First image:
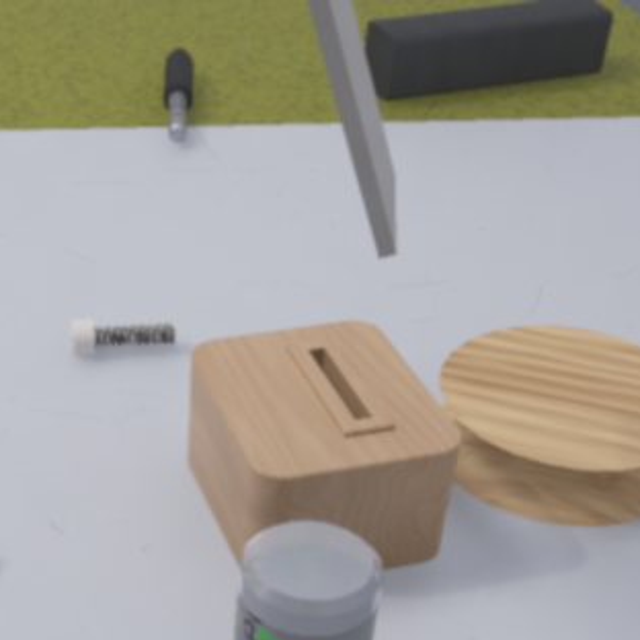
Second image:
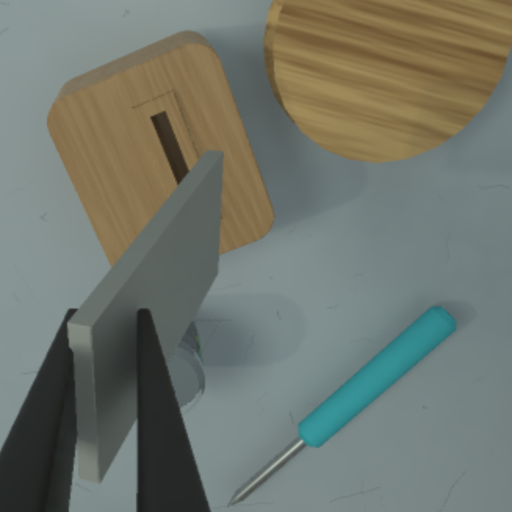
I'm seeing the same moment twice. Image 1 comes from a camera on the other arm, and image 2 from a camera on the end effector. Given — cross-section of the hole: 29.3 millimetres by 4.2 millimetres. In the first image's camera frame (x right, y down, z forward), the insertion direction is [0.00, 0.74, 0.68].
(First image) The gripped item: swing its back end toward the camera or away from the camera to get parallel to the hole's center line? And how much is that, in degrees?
away, 8°
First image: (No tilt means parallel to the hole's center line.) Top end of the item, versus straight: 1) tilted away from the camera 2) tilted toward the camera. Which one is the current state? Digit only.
2
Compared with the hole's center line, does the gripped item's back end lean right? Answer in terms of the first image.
no
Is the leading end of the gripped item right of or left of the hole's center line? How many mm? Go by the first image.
right, 5.5 mm
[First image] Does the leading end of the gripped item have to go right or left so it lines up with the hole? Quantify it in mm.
left, 5.5 mm
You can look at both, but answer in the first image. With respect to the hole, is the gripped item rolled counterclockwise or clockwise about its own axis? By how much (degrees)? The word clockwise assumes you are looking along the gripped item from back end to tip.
clockwise, 23°
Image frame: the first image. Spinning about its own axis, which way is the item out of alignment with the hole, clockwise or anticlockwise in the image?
It's out clockwise.
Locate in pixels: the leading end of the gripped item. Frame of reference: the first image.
[387, 216]
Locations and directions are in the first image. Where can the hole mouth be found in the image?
[339, 382]
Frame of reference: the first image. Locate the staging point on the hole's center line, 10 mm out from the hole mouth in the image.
[344, 342]
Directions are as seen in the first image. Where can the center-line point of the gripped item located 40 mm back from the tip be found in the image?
[337, 28]
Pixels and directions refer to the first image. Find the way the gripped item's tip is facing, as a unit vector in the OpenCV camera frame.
[0.36, 0.64, 0.68]
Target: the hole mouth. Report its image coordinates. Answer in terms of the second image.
[178, 165]
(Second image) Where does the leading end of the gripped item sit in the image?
[213, 213]
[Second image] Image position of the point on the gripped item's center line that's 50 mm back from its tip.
[131, 337]
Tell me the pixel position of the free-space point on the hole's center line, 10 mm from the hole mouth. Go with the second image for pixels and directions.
[180, 176]
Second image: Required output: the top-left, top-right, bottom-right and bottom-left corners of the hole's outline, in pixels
[149, 116], [165, 110], [205, 212], [190, 218]
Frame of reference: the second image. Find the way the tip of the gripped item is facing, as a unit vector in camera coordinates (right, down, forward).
[0.35, -0.50, 0.79]
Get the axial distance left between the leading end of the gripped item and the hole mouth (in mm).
39.5 mm
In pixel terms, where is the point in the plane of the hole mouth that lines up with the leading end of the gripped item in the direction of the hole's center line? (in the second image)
[199, 166]
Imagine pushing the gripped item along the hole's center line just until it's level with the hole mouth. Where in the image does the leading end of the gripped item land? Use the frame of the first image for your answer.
[364, 384]
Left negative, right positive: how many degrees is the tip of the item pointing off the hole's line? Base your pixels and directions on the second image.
21°
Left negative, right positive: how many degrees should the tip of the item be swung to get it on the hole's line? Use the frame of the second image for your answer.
-21°
